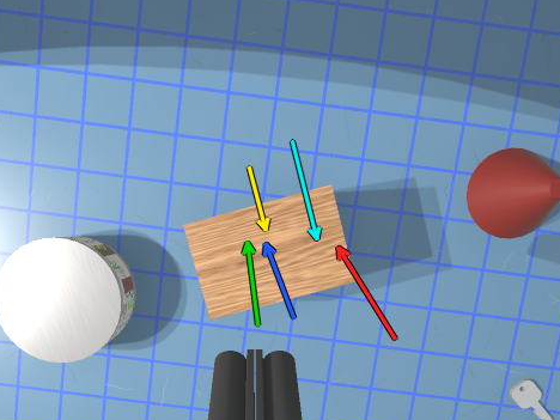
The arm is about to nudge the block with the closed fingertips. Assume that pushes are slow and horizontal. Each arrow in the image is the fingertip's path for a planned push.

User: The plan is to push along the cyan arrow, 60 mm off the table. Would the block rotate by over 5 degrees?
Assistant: Yes
